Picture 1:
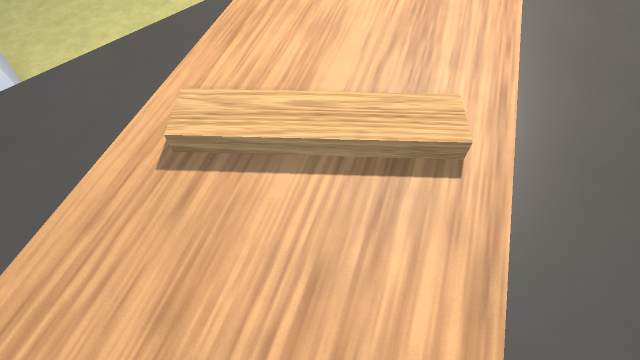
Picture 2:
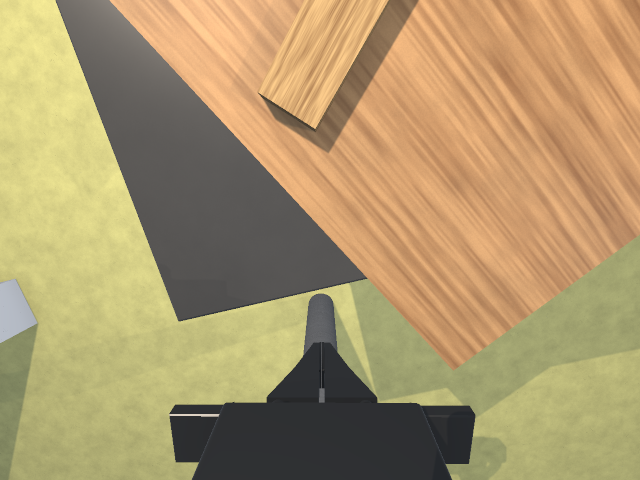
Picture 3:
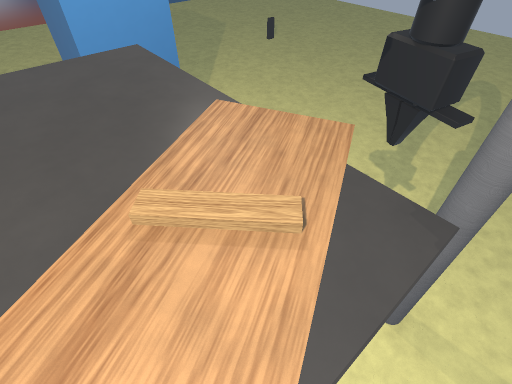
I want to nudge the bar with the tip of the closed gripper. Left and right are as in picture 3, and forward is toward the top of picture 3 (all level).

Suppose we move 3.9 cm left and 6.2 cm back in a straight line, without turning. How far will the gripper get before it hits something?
All the way
